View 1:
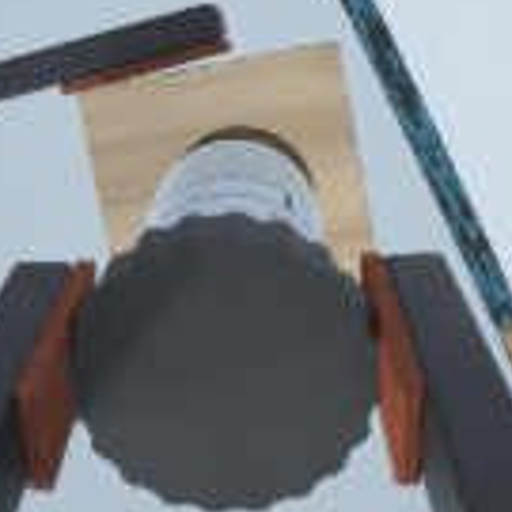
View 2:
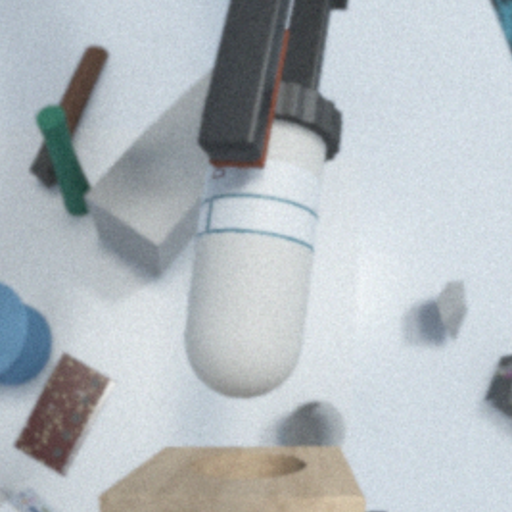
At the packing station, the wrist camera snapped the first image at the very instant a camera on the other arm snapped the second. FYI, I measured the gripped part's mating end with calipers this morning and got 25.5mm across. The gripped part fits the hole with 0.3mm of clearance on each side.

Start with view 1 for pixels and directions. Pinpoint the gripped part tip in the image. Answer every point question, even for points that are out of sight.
(236, 200)

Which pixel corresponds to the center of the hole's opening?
(241, 199)

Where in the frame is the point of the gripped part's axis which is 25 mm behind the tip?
(233, 251)

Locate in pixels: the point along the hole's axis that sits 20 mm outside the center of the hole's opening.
(235, 218)

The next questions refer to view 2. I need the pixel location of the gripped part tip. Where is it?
(236, 397)

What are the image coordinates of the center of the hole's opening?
(246, 464)

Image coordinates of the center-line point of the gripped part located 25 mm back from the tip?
(250, 282)

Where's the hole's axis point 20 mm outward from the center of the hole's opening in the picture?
(245, 372)

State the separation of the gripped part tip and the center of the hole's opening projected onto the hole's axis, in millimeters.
14.7

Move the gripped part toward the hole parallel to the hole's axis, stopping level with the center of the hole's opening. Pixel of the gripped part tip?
(238, 464)

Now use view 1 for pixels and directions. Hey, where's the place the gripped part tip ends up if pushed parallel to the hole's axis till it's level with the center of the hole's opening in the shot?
(241, 187)

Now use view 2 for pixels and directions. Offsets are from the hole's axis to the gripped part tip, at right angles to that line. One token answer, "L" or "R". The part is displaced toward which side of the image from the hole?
L

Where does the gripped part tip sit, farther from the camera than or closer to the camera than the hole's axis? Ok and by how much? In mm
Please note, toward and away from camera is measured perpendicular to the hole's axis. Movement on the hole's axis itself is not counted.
0.6 mm farther

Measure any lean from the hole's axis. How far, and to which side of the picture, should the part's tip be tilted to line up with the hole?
8° to the right

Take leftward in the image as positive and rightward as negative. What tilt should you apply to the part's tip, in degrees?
-8°
